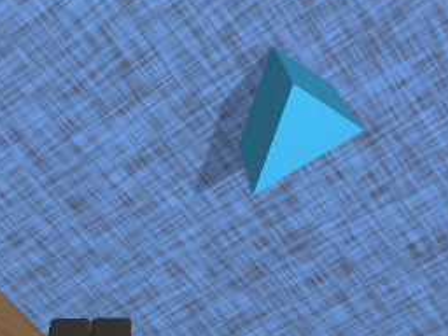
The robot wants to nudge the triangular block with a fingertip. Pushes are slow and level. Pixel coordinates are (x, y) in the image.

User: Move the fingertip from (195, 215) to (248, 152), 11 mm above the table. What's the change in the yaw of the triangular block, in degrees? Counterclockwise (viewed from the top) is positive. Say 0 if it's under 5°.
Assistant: 0
